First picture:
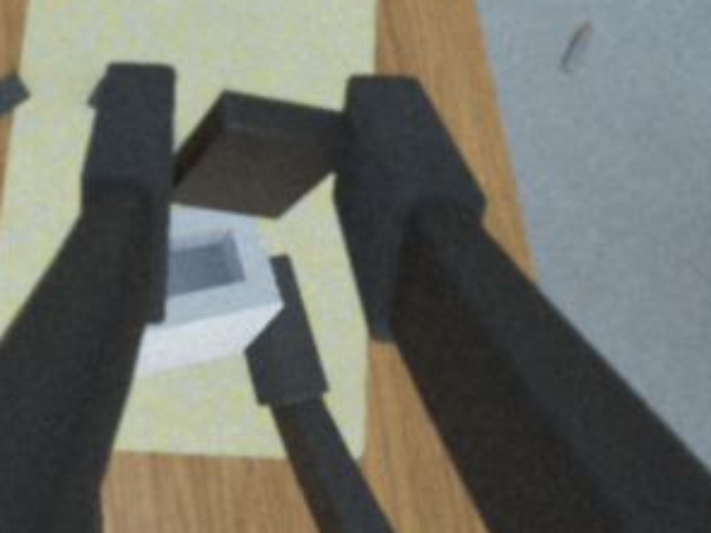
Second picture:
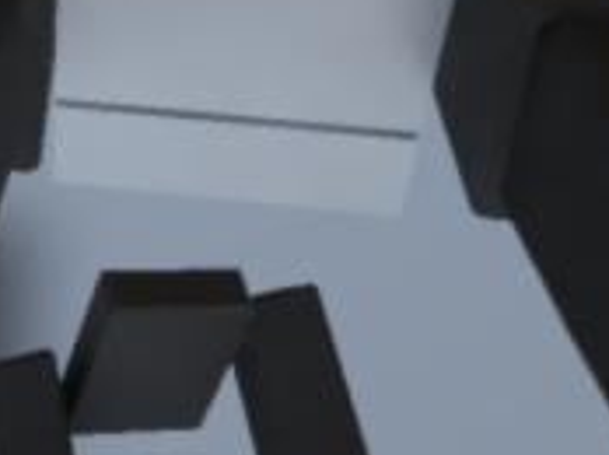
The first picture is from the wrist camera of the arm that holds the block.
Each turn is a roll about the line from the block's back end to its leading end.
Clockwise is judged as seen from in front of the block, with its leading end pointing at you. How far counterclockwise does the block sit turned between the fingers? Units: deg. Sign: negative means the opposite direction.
-2
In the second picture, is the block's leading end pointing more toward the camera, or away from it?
toward
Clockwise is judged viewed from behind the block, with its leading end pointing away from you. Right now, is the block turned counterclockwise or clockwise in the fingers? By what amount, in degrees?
counterclockwise, 2°
